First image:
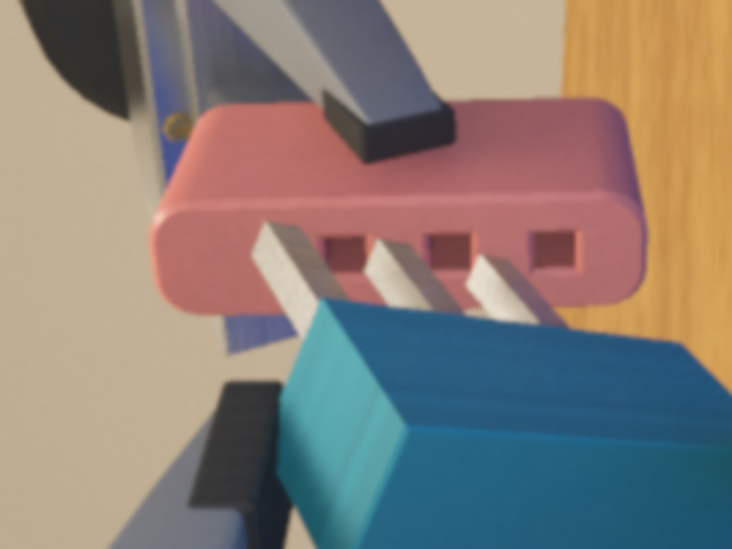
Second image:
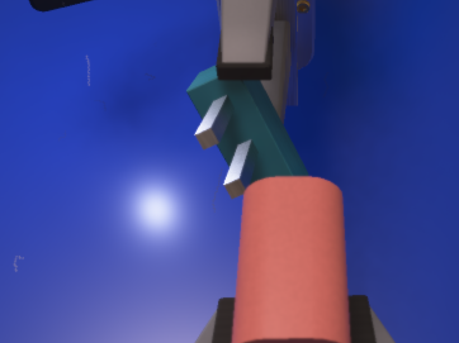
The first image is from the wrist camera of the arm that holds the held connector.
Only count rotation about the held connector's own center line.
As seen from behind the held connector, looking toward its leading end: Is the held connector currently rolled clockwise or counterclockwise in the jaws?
Clockwise
